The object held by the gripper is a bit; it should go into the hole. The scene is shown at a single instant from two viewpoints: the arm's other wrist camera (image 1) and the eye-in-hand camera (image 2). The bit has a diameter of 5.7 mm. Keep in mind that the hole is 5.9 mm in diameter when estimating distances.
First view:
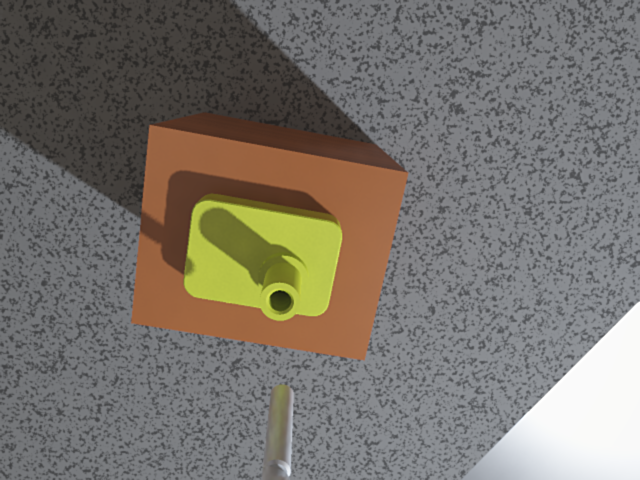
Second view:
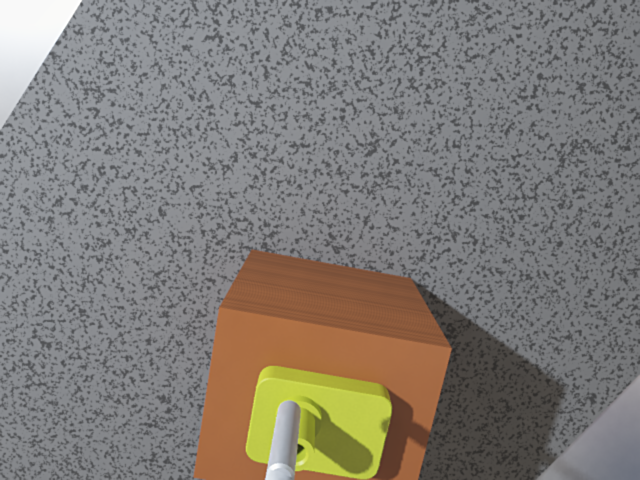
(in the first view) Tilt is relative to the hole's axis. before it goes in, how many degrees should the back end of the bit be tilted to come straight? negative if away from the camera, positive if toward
+2°
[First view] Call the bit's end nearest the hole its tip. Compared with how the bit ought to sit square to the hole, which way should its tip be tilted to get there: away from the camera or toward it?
Away from the camera
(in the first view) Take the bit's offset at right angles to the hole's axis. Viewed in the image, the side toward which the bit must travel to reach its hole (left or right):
Left
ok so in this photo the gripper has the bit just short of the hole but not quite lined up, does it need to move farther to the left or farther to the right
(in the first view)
farther to the left
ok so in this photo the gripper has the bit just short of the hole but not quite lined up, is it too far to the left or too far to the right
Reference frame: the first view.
too far to the right
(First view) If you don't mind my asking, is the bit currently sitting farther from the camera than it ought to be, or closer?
farther
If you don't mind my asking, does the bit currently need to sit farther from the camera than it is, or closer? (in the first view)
closer
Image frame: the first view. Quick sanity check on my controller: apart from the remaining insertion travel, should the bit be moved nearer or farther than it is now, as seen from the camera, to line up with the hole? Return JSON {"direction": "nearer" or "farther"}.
{"direction": "nearer"}
